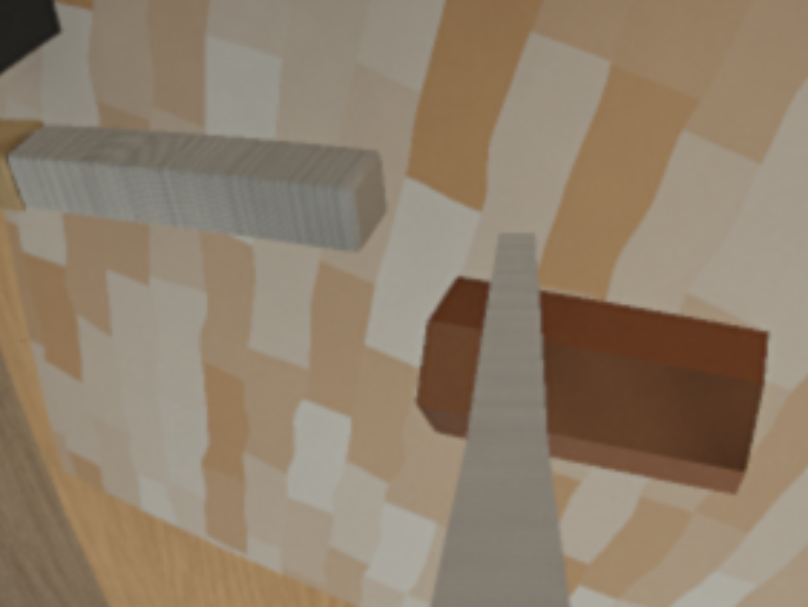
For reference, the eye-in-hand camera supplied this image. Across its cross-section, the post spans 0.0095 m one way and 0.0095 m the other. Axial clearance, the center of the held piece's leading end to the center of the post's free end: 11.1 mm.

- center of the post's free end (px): x=371, y=201
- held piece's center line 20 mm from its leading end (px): x=604, y=386
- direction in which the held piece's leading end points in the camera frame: [-0.96, -0.19, 0.20]
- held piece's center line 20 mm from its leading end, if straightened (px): x=605, y=385
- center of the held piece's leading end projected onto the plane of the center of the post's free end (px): x=360, y=339
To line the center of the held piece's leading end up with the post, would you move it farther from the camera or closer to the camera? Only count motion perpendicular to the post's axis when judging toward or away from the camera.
closer
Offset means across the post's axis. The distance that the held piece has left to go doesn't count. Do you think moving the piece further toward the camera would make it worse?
No
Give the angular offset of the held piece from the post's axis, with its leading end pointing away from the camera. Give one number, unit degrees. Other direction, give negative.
1.5
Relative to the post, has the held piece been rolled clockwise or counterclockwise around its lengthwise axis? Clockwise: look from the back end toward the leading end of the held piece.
counterclockwise
